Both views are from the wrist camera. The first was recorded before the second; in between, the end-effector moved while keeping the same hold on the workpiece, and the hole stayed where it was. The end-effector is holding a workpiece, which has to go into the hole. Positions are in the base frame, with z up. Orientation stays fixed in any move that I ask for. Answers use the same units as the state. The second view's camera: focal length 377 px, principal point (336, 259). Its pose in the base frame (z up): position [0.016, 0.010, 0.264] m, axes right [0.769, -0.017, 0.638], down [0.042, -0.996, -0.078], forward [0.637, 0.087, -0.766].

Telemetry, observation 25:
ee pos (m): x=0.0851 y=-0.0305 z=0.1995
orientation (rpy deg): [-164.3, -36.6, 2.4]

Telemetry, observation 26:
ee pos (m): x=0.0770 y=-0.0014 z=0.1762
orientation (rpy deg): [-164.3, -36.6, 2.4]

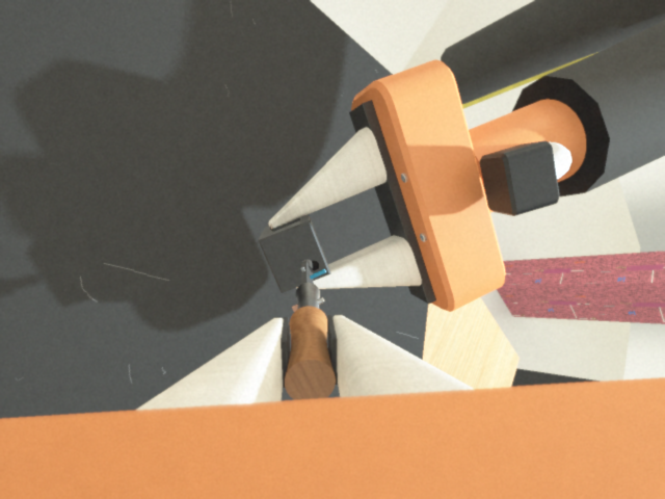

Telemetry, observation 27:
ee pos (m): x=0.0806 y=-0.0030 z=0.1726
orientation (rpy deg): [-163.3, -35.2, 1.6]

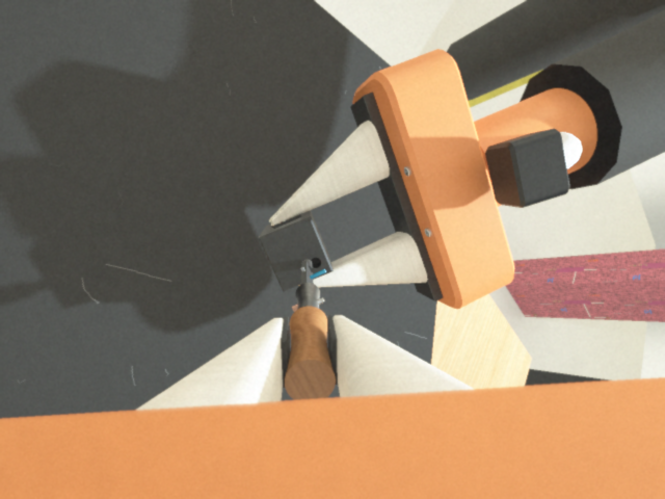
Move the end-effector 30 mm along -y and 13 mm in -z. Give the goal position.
x=0.0806 y=-0.0330 z=0.1596
